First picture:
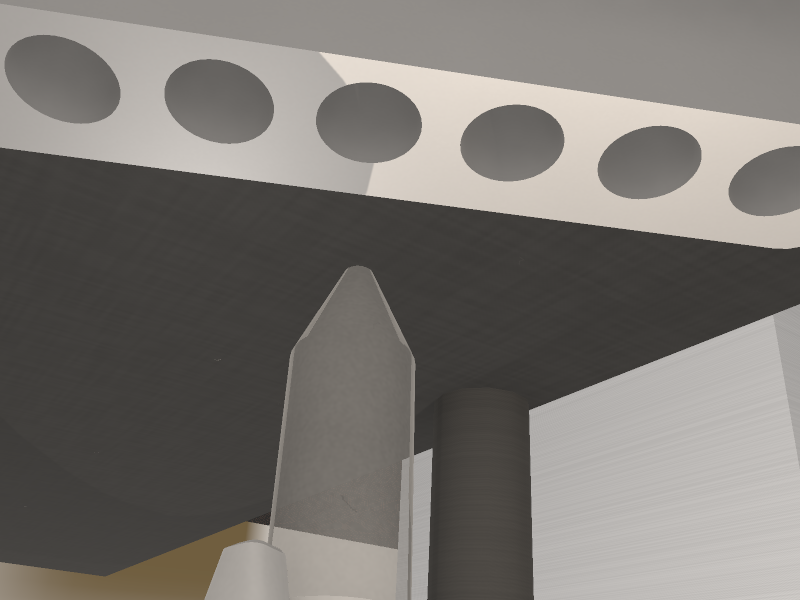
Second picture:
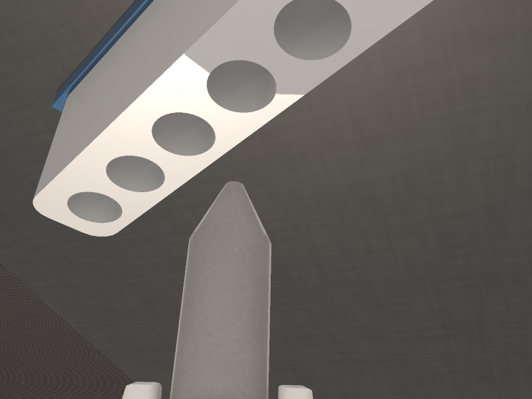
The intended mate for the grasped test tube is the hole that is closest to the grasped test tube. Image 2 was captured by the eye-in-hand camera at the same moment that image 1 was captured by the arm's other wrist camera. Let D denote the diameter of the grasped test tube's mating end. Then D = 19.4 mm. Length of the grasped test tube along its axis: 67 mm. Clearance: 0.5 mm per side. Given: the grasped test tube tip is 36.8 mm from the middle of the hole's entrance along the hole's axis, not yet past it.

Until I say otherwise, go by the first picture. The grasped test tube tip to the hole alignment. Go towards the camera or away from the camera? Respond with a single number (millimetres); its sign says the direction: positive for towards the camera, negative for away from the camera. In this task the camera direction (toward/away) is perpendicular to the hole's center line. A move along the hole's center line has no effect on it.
0
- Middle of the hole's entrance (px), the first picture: (369, 124)
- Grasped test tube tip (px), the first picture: (358, 274)
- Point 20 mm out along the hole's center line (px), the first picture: (363, 200)
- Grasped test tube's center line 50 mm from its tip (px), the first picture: (338, 571)
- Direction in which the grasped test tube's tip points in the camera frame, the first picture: [0.02, -0.80, 0.60]
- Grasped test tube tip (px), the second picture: (234, 186)
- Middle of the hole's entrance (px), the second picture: (241, 87)
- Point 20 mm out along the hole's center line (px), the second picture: (237, 138)
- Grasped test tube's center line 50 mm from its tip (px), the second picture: (220, 383)
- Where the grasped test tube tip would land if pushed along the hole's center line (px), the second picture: (241, 87)
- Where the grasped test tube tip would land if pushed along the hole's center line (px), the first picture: (368, 124)
